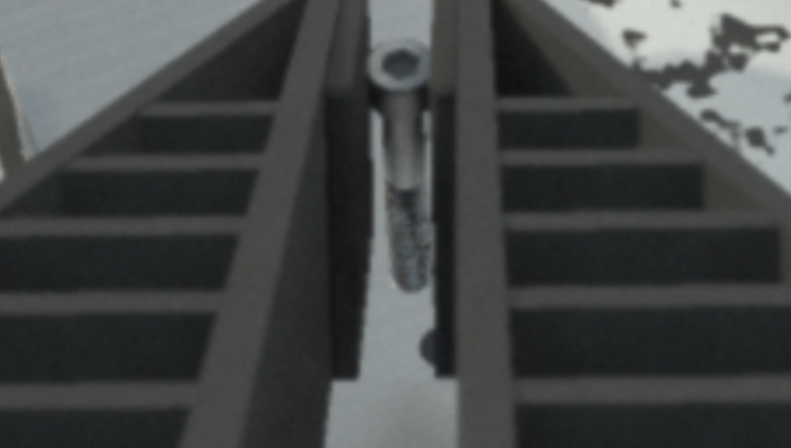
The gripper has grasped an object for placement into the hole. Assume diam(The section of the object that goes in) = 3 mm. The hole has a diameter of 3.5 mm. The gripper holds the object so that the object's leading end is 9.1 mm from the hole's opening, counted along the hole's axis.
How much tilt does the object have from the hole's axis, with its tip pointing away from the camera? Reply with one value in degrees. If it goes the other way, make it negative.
-1
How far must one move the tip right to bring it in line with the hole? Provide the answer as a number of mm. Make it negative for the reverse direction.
2.0
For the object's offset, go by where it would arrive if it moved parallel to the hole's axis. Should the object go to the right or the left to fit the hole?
It should go to the right.
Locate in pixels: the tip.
(411,276)
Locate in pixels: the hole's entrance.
(442,347)
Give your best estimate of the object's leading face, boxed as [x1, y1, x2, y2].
[389, 258, 432, 295]
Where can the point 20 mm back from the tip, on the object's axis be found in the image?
(402,99)
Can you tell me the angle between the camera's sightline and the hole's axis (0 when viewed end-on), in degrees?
31°
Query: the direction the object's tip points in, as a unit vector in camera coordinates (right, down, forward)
[0.03, 0.75, 0.66]
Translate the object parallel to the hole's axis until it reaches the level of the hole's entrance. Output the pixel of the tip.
(414,346)
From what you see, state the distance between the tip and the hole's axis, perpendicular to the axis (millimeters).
2.1 mm
